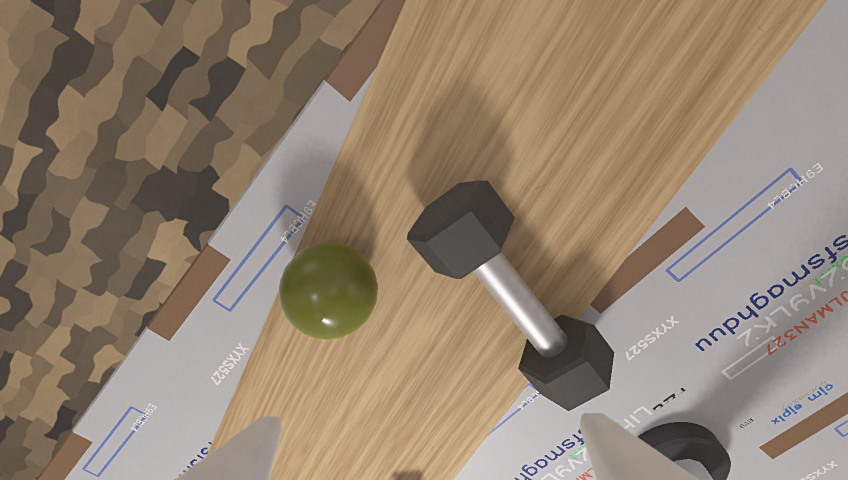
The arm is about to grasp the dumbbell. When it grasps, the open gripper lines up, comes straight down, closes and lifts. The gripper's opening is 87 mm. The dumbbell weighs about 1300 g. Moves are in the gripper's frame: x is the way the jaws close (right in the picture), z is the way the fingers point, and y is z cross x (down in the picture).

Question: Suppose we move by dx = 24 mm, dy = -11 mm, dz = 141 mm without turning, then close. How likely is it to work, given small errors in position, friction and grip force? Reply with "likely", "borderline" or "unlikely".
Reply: unlikely
